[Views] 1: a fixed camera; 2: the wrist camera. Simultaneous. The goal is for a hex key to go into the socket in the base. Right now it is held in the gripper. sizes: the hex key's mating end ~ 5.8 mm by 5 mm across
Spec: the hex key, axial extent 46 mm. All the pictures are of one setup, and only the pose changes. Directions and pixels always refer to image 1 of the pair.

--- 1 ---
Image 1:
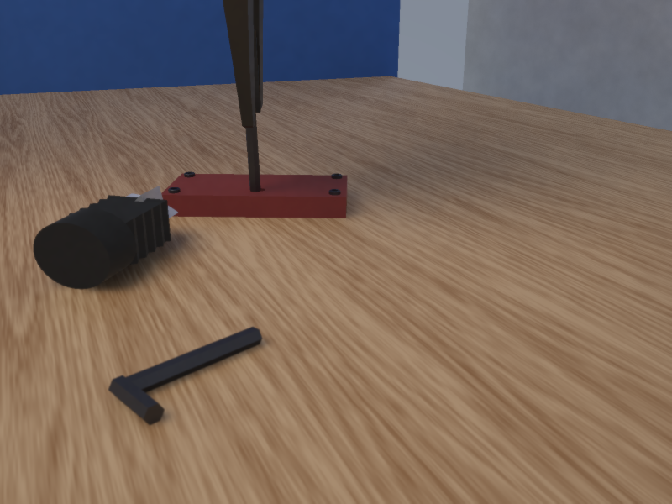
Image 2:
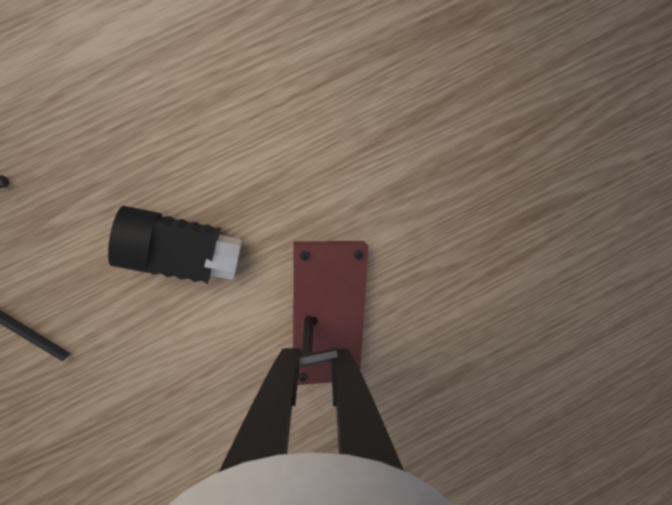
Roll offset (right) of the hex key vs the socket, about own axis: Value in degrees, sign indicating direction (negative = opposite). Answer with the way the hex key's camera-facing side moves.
14

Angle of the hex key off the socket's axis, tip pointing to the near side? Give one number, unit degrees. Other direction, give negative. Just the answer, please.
-9

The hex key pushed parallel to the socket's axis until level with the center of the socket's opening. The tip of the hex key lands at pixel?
x=255, y=191

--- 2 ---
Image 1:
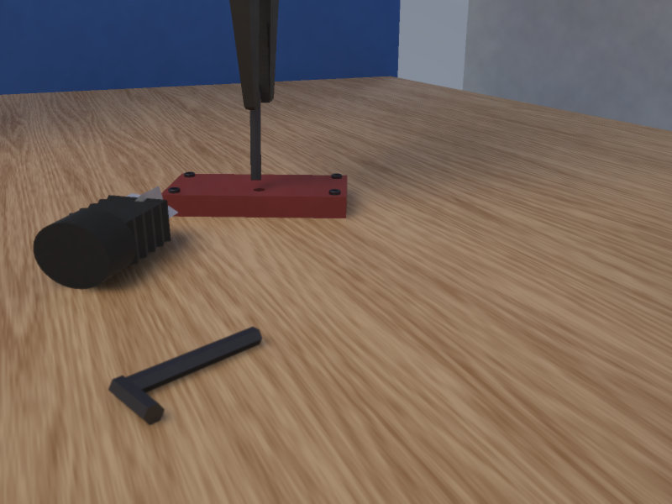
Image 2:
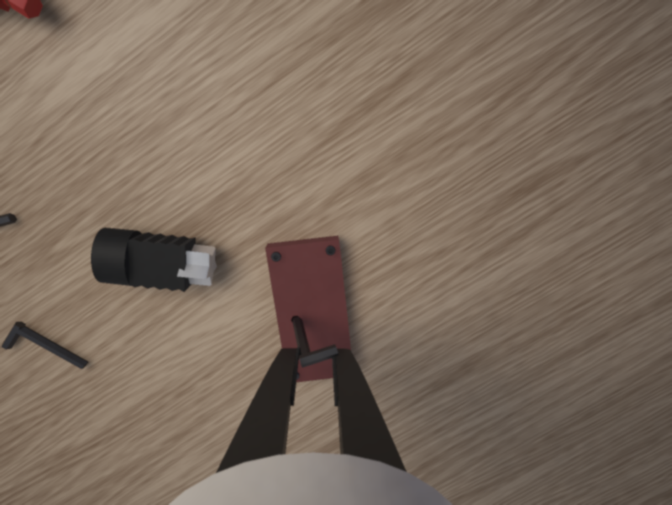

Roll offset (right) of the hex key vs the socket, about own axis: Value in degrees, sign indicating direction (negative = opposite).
7

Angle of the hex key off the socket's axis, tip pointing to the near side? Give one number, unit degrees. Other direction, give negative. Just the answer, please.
9

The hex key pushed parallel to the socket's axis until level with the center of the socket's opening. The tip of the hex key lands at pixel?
x=256, y=189

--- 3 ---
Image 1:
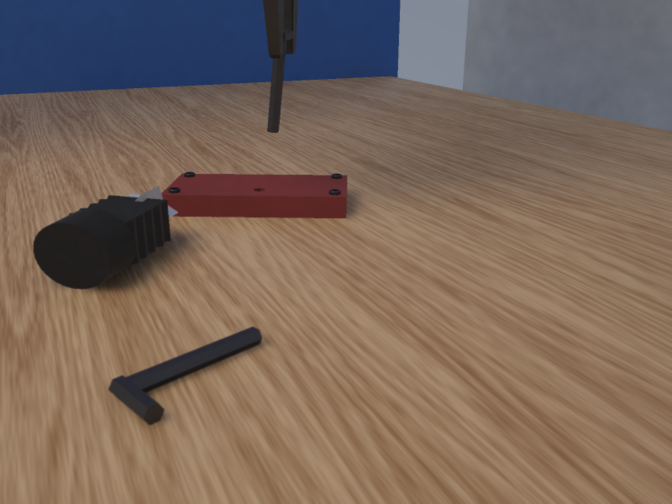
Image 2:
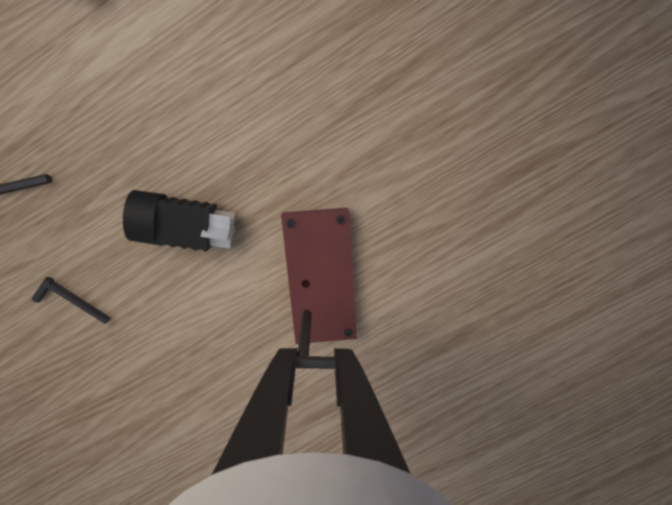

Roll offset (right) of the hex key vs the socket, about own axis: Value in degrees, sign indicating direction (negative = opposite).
-6

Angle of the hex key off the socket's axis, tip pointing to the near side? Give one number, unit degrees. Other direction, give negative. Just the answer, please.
-2

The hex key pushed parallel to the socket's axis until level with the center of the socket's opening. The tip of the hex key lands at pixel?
x=274, y=189

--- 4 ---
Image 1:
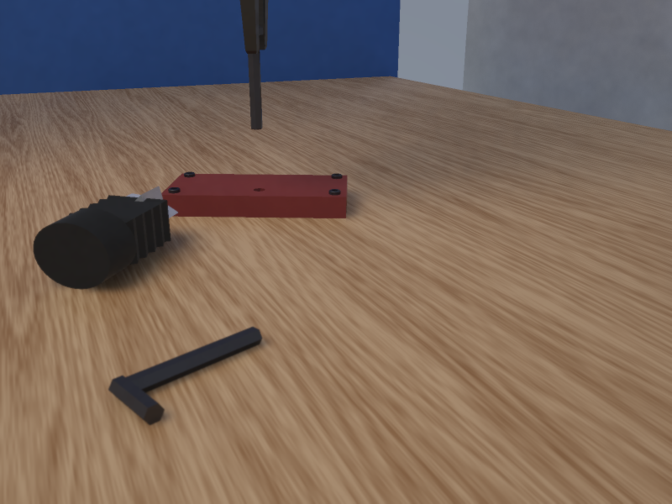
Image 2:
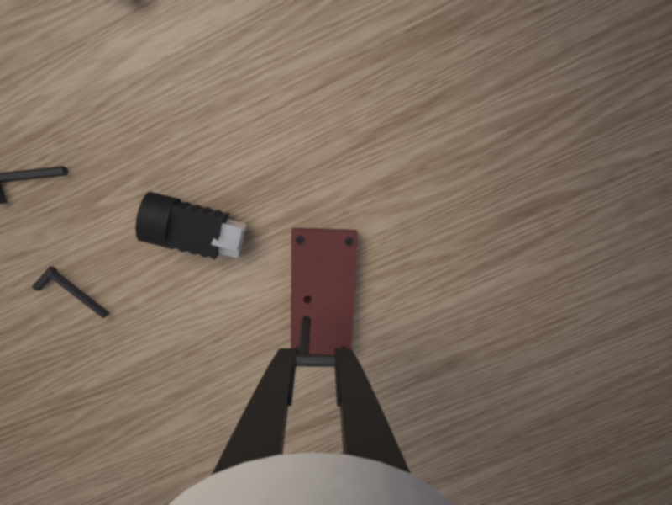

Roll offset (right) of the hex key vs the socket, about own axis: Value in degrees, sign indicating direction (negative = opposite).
0

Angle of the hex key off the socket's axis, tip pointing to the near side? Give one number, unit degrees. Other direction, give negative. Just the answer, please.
0

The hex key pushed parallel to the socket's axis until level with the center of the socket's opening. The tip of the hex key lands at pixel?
x=259, y=189
